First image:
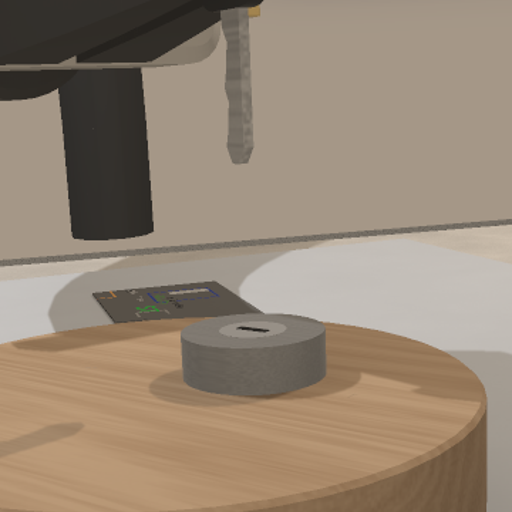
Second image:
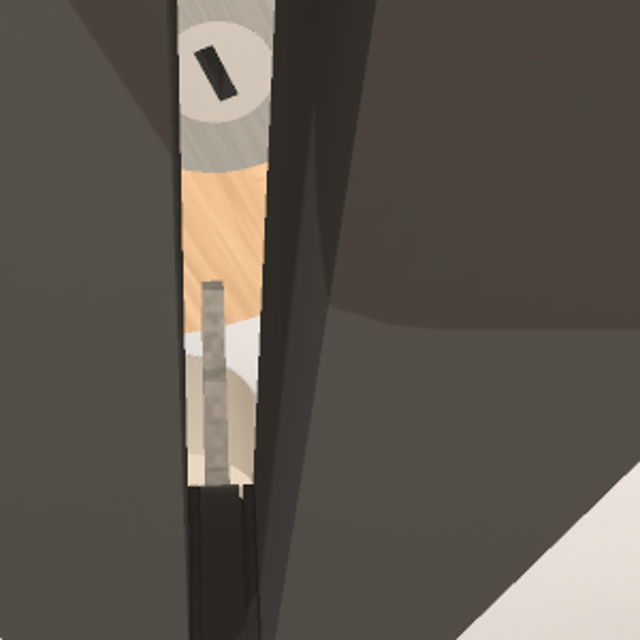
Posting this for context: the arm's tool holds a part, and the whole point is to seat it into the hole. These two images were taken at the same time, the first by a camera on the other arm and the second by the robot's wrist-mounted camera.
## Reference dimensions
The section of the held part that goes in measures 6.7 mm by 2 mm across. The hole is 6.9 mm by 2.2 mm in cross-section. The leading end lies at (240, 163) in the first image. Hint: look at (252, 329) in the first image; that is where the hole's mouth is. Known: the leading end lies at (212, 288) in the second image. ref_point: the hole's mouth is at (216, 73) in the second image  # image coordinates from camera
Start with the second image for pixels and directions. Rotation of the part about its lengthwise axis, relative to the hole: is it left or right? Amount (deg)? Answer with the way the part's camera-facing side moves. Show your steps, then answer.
Across its leading end, its midline runs from (201, 288) to (222, 288)
Matched to the hole, that would run from (202, 291) to (221, 285)
So it's rolled about 25° right
So: 25 deg right
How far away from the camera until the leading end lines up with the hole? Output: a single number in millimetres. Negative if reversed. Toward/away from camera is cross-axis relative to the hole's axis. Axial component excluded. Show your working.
The second image: leading end at (212, 288), hole at (216, 73)
The first image: leading end at (240, 163), hole at (252, 329)
Let g be the gap along the axis, d the offset away from the second image's camera, and s the offset to the right in the second image
s ≈ -1.0 mm
In the second image it looks 18.8 mm out along the axis: 0.61 g + 0.79 d = 18.8
In the first image it looks 30.2 mm out along the axis: 0.97 g - 0.2 d + 0.12 s = 30.2
Solving: g = 31.2 mm, d = -0.3 mm
So: +0.3
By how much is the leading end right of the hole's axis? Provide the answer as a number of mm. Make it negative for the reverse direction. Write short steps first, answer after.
Leading end at (212, 288), hole at (216, 73)
Gap along the axis ≈ 31.2 mm
Pushed straight in, it lands at (207, 70)
Its miss has a component of 8.8 px left
Scale that way ≈ 9.24 px/mm
Offset = 8.8 / 9.24 = 1.0 mm
So: -1.0
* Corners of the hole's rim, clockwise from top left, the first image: (234, 328), (241, 326), (271, 330), (264, 332)
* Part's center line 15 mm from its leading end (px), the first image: (236, 79)
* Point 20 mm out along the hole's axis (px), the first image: (248, 224)
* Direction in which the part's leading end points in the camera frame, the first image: [0.04, 0.98, 0.19]
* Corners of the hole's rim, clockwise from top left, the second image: (193, 52), (212, 44), (238, 94), (220, 101)
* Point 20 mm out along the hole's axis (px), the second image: (219, 207)
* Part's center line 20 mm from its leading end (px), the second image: (216, 460)
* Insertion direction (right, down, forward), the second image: [0.00, -0.88, 0.48]
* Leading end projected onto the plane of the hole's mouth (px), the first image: (247, 329)
